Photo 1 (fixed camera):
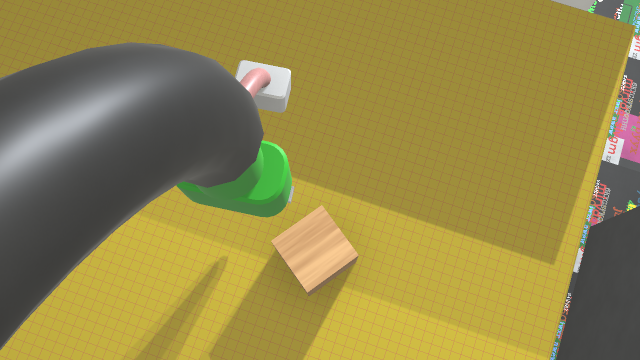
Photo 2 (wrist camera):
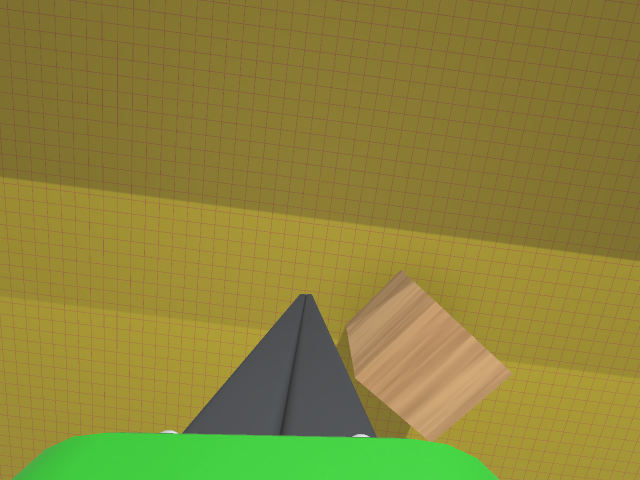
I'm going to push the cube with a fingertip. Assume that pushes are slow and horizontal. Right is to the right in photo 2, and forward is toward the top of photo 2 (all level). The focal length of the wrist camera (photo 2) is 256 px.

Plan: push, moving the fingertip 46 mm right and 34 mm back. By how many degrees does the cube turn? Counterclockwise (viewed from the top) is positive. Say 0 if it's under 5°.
23

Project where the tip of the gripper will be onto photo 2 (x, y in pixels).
(380, 352)

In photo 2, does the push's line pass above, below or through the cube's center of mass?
Below it

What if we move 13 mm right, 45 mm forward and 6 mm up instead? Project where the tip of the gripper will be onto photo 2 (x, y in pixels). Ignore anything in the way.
(328, 227)

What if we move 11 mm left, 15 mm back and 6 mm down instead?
(290, 319)

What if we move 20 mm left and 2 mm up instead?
(272, 300)
